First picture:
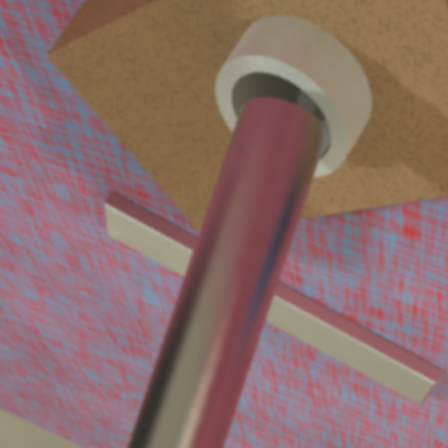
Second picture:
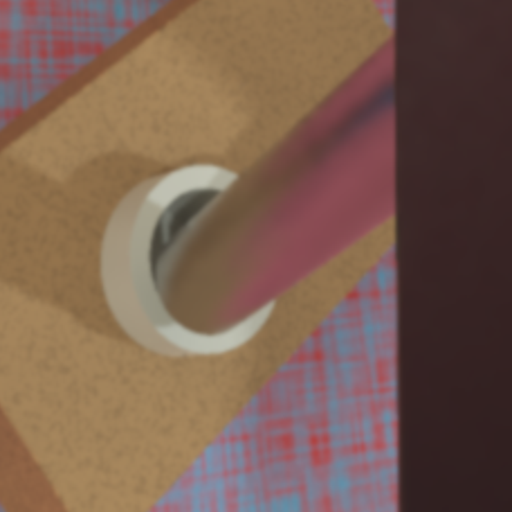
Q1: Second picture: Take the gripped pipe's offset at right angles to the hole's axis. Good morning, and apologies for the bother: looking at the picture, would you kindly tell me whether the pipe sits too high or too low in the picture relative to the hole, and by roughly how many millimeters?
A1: Too low, by 3 mm
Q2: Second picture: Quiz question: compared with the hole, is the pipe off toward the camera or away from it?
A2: Toward it
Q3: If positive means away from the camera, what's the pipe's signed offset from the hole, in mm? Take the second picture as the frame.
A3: -3 mm
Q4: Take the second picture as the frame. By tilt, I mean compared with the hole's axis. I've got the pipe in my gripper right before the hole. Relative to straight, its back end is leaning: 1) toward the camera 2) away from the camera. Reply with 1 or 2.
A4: 1
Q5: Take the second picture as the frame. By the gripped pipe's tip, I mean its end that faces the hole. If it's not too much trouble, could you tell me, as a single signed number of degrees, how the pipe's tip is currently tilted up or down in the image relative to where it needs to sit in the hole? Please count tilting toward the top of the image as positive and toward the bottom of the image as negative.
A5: -13°
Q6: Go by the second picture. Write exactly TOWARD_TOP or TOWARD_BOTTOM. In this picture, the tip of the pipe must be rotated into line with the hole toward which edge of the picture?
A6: TOWARD_TOP
